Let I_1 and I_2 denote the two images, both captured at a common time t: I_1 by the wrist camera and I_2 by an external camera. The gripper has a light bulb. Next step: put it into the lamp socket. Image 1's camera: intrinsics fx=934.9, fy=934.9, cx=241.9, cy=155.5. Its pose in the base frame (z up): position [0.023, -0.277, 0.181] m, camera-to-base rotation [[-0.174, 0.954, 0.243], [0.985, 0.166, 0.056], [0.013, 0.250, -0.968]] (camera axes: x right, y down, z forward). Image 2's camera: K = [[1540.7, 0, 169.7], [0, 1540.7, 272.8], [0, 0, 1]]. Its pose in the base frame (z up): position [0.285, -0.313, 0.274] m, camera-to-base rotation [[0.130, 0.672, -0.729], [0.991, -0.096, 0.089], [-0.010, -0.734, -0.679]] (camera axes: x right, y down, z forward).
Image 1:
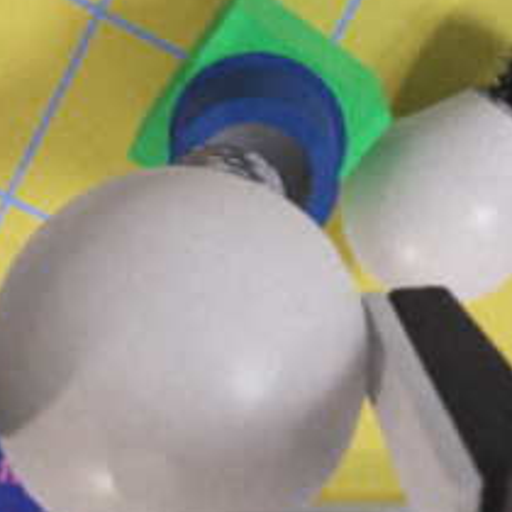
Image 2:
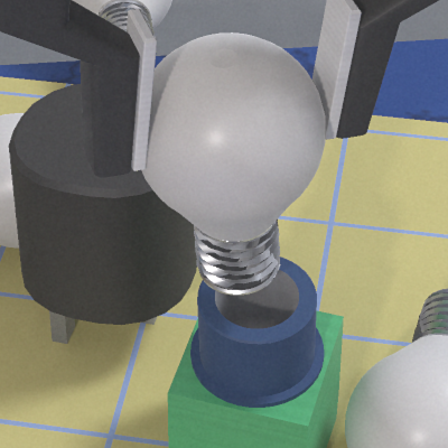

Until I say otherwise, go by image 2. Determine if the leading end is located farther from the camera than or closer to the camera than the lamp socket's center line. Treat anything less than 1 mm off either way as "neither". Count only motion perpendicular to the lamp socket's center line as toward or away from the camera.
neither
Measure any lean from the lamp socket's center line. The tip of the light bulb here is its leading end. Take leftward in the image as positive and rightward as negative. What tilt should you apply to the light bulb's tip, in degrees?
2°
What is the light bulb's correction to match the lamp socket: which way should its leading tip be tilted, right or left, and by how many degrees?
Left, 2 degrees
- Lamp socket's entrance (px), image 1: (252, 181)
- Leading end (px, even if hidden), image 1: (222, 200)
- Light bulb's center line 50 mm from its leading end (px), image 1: (156, 433)
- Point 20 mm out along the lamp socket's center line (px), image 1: (245, 240)
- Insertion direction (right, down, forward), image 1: [0.05, -0.33, 0.94]
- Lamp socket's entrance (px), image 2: (256, 296)
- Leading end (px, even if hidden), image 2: (238, 265)
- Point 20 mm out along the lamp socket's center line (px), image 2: (256, 230)
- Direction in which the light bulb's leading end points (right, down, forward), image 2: [0.08, 0.65, 0.76]
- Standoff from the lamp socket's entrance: 9.8 mm
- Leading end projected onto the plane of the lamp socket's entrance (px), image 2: (239, 297)
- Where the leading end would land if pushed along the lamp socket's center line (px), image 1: (227, 174)
